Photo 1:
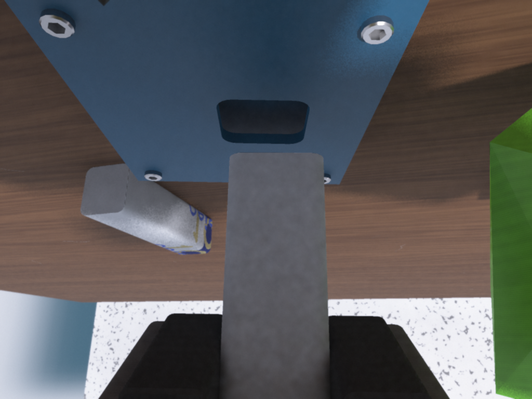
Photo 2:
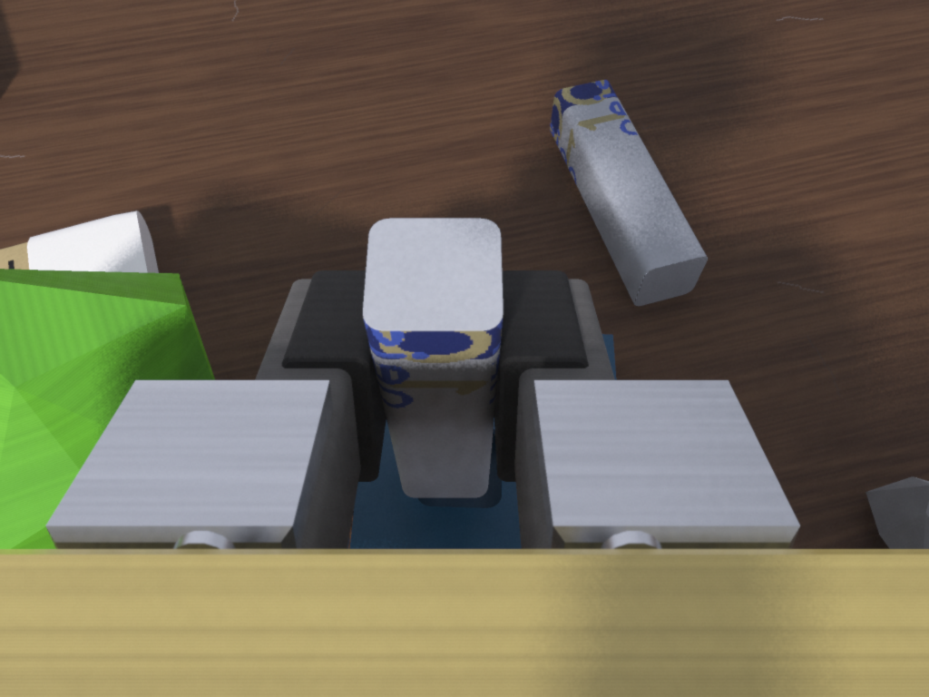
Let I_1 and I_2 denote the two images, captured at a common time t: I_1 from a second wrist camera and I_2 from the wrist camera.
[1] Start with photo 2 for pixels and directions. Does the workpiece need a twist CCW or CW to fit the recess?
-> It needs a 2° twist CW.

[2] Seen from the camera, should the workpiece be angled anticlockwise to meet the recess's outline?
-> No

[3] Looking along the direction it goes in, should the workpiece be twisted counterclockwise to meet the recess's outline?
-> No.

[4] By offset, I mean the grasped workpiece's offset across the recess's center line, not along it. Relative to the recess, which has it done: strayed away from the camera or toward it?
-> toward

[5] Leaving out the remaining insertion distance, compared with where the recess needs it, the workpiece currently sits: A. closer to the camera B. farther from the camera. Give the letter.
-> A

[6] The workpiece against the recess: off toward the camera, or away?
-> toward the camera

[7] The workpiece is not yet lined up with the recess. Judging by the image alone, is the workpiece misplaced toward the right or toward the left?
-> Toward the left

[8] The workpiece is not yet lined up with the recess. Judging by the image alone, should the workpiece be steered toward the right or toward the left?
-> Toward the right
